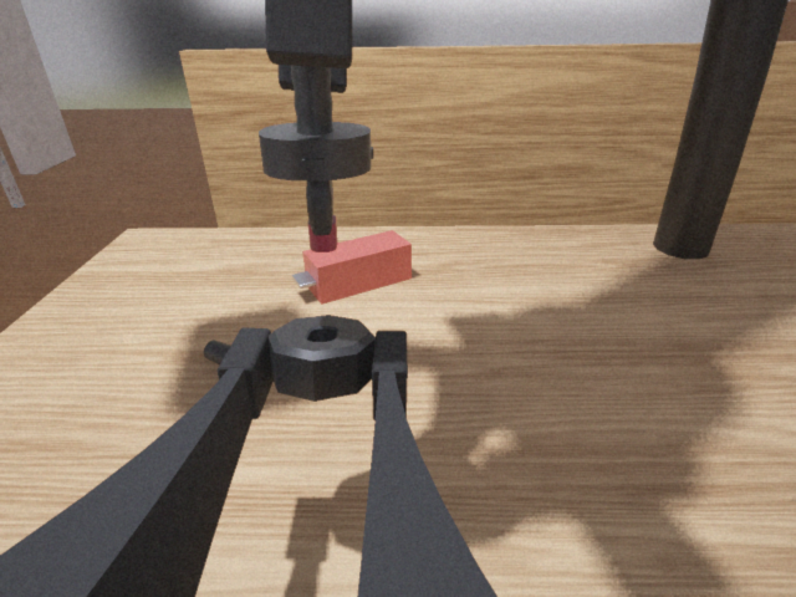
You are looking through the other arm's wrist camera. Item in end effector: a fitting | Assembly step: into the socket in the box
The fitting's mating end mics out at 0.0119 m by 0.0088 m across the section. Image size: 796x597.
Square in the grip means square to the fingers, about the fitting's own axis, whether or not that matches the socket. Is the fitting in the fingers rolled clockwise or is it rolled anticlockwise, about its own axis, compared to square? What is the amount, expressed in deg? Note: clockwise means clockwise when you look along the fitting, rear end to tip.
4° clockwise

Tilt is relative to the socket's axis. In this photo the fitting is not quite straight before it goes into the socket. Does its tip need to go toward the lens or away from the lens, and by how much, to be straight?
Toward the lens, 9°

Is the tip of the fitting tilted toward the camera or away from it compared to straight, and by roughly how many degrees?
Away from the camera, 9°

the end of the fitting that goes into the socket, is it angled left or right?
right

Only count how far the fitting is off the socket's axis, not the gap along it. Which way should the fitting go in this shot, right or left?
It should go left.

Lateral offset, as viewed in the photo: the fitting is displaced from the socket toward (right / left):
Right

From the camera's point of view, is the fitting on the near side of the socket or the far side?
The far side.

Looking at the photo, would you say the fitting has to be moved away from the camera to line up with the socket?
No

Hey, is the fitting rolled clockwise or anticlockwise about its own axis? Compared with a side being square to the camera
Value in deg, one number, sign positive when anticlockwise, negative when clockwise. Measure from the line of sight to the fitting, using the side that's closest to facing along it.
-4
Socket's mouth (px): [322, 333]
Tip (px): [324, 245]
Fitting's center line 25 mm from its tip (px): [318, 169]
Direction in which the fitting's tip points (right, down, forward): [0.00, 0.88, 0.47]
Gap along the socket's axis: 28 mm
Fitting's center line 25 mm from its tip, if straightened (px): [321, 167]
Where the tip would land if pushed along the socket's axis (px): [326, 324]
